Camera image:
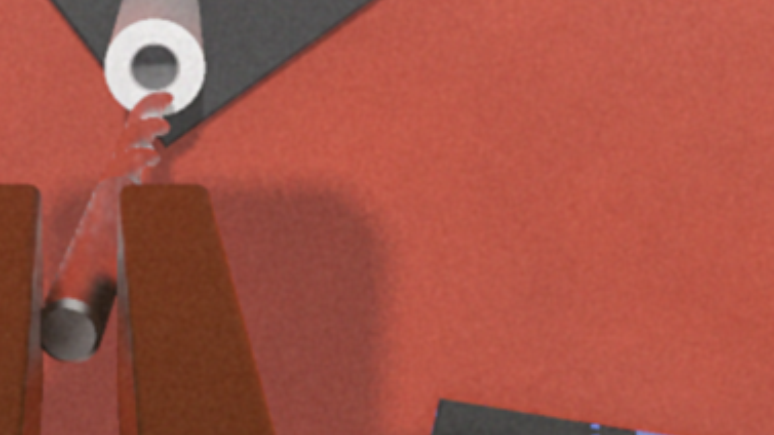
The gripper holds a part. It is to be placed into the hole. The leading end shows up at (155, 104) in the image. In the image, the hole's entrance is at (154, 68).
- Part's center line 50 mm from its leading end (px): (103, 239)
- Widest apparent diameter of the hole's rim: 47 px
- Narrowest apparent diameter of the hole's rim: 46 px
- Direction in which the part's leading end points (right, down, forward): [0.15, -0.23, 0.96]
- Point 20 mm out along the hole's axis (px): (151, 103)

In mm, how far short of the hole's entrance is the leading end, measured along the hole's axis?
Can't tell exactly when looking along the axis: about 1 to 19 mm. A look from the side would help.
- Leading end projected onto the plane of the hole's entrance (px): (157, 88)
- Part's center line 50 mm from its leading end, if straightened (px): (145, 236)

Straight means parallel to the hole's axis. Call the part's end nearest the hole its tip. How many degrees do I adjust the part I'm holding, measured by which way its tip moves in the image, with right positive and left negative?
-4°

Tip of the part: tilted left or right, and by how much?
Right by 4°

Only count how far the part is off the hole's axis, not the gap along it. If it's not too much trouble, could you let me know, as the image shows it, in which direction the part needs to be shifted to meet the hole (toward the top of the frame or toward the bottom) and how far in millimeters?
Toward the top of the frame, 3 mm

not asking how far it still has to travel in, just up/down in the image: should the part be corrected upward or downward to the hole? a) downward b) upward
b
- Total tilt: 4°
